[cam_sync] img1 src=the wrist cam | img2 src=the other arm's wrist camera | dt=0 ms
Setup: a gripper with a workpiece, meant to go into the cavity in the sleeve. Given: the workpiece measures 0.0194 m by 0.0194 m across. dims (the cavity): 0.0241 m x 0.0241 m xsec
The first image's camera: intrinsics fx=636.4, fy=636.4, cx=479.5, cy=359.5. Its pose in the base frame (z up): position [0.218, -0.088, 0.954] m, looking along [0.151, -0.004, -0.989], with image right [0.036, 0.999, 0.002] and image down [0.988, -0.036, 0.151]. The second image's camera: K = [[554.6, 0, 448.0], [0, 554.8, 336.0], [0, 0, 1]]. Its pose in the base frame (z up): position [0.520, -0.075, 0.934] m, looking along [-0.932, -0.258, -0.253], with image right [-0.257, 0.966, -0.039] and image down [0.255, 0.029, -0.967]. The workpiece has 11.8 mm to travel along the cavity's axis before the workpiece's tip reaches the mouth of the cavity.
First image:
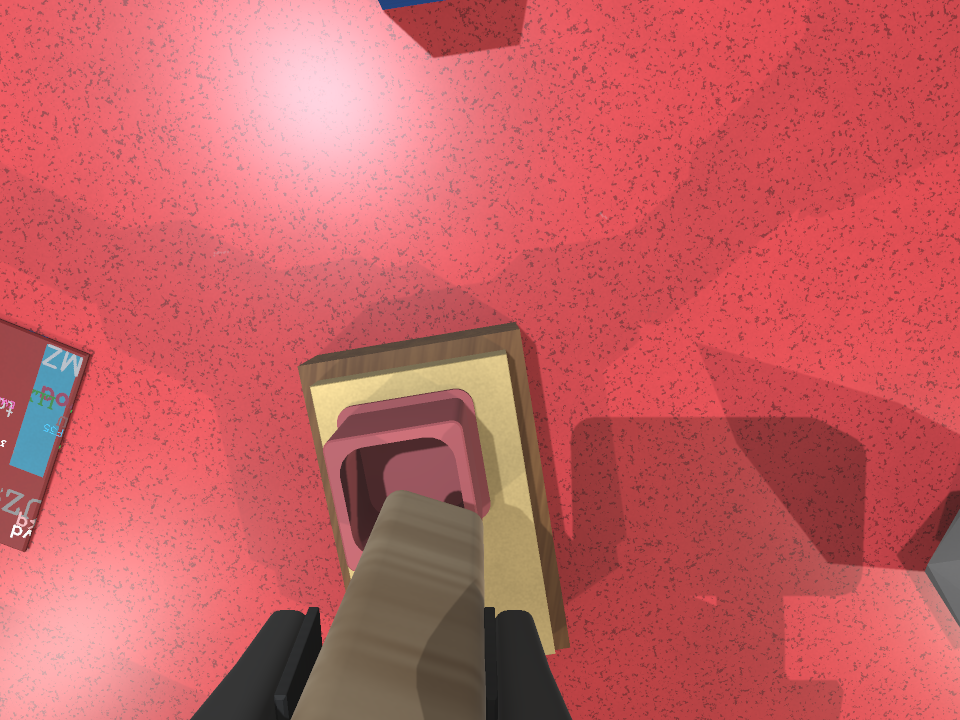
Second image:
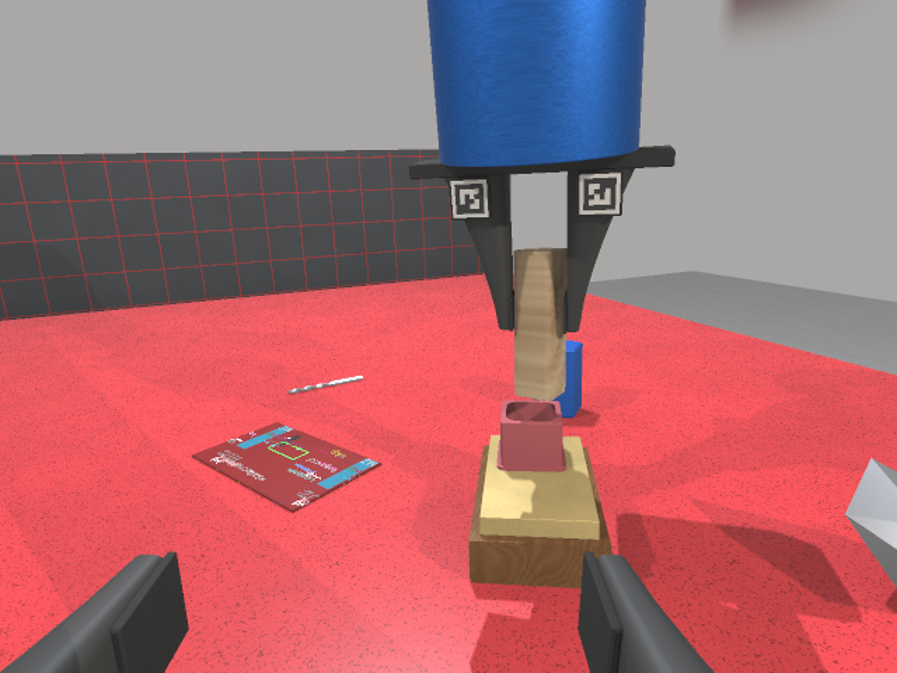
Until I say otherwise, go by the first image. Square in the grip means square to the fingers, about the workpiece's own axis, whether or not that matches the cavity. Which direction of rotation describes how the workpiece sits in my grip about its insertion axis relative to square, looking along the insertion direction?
Clockwise
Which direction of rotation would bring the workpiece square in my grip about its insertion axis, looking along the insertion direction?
Counterclockwise
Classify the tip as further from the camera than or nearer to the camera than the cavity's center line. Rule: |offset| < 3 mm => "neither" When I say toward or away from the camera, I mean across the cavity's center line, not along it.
Further
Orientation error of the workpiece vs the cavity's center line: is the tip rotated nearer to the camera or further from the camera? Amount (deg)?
Further, 1.4 deg
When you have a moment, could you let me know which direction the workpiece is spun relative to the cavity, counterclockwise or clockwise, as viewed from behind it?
Clockwise
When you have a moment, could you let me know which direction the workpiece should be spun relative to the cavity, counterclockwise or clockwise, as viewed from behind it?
Counterclockwise
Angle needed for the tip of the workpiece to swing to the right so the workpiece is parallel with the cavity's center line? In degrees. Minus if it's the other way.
-0.5
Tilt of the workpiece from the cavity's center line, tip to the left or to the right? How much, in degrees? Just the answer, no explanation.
Right, 0.5 deg
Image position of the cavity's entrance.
[403, 498]
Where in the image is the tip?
[423, 546]
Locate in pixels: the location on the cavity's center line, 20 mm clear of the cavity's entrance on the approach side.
[390, 539]
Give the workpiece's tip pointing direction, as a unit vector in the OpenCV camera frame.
[0.00, -0.13, 0.99]
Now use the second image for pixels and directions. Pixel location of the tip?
[540, 392]
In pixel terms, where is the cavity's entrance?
[530, 411]
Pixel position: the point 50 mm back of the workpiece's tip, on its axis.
[540, 287]
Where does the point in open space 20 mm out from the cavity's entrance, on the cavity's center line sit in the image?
[530, 372]
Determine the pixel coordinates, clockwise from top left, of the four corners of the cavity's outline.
[506, 401], [554, 402], [557, 421], [505, 420]
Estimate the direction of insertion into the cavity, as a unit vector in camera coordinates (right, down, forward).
[0.04, 0.97, 0.25]
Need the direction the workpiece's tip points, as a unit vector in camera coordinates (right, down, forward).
[0.03, 0.97, 0.23]
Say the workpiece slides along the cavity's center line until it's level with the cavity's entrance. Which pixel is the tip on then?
[539, 415]
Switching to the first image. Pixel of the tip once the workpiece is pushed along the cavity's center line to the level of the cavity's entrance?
[428, 521]
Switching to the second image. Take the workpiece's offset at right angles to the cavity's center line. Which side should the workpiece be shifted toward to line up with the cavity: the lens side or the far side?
the far side
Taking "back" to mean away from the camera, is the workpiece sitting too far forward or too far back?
too far forward
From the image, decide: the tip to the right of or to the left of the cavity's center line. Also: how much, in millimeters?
Right, 4 mm
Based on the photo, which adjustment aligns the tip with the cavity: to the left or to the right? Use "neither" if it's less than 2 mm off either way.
Left
